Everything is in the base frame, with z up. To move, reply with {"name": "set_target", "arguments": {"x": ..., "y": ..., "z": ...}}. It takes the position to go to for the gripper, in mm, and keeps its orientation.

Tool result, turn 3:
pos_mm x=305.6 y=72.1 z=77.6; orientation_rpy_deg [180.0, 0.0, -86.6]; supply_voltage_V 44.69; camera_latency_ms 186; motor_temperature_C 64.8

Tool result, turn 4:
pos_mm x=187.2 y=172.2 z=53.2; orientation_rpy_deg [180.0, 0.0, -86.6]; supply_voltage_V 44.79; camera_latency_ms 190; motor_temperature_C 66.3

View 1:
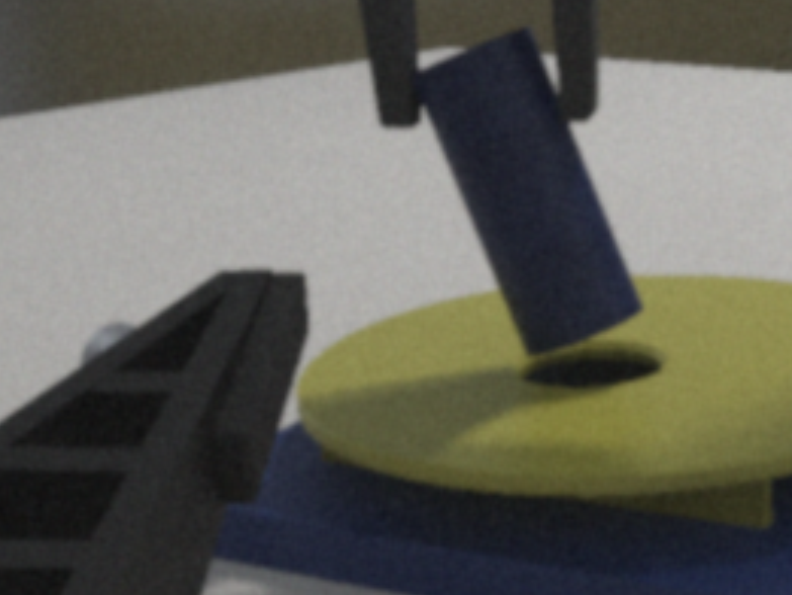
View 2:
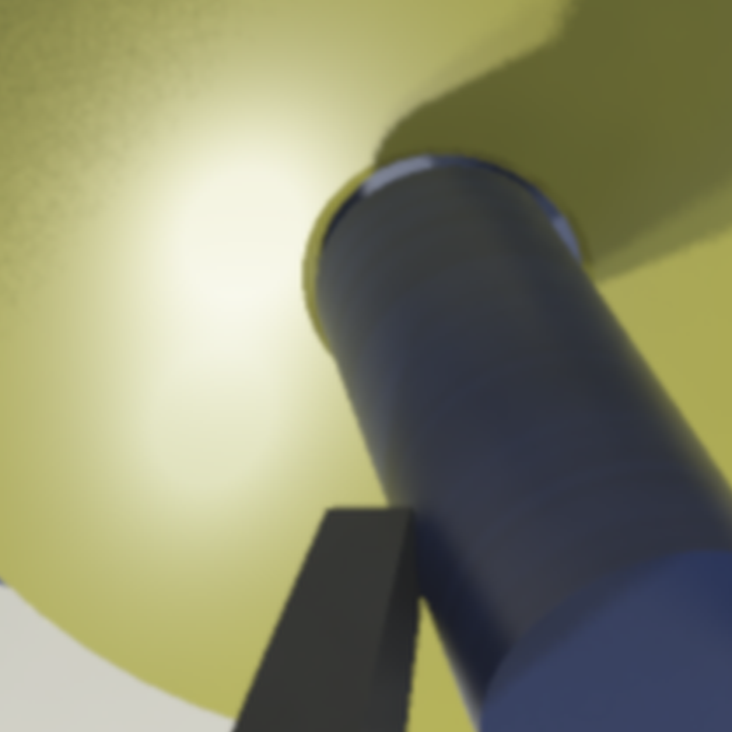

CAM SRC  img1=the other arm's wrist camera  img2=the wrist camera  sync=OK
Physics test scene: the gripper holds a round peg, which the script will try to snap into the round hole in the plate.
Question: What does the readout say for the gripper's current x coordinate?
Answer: 187.2

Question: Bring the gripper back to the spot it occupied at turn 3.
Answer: {"name": "set_target", "arguments": {"x": 305.6, "y": 72.1, "z": 77.6}}
